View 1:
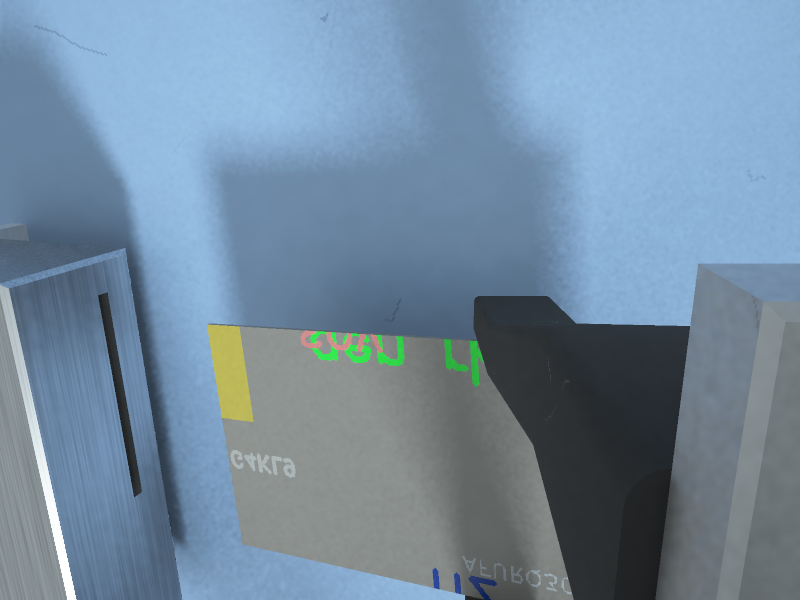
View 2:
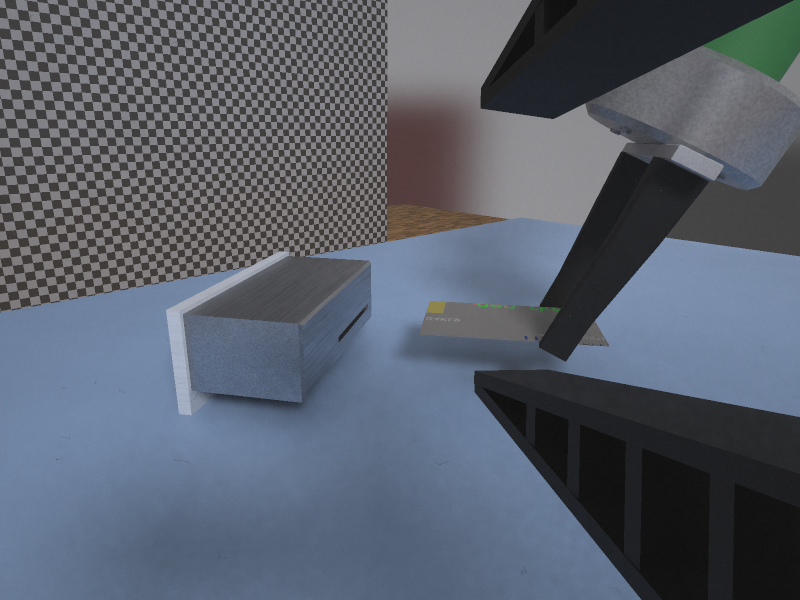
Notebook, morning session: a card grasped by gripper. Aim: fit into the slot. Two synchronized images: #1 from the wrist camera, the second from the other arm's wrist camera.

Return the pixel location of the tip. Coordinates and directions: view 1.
(226, 438)
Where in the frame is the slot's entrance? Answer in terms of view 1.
(121, 398)
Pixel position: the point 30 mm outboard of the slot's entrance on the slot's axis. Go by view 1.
(214, 417)
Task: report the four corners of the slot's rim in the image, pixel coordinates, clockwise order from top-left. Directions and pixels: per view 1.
(98, 295), (107, 292), (142, 491), (134, 497)
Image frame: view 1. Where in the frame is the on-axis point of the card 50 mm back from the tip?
(430, 468)
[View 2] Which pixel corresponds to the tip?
(425, 316)
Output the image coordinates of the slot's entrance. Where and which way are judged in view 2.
(354, 321)
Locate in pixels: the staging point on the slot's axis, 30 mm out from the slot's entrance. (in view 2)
(409, 325)
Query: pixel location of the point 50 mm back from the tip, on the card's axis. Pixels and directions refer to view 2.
(523, 321)
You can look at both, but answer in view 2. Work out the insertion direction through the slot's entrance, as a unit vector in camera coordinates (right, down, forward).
[-0.98, -0.07, 0.19]
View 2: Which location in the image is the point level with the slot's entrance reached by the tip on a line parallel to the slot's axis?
(353, 310)
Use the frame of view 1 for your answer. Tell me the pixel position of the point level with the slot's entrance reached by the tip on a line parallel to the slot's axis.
(102, 412)
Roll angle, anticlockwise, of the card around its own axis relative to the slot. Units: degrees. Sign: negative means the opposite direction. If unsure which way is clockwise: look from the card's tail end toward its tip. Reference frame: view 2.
-1.1
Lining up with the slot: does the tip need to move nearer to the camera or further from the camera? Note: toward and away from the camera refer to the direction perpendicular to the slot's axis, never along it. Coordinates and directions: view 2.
further
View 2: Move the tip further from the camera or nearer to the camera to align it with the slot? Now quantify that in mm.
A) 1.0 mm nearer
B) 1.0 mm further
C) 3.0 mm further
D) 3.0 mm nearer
C
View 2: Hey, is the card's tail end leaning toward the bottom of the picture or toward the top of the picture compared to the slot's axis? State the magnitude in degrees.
up, 1.0 deg
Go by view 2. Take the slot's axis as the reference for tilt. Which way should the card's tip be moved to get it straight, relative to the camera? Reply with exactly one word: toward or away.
away
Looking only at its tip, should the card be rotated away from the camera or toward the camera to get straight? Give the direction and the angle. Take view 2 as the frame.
Away from the camera, 3.0°
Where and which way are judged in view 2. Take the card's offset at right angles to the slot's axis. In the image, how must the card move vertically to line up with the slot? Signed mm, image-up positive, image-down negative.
-5.5 mm
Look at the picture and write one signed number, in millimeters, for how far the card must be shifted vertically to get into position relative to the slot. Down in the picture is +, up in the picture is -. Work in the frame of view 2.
+5.5 mm
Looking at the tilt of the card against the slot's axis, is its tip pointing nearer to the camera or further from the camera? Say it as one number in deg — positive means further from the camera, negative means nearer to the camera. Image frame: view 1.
1.7
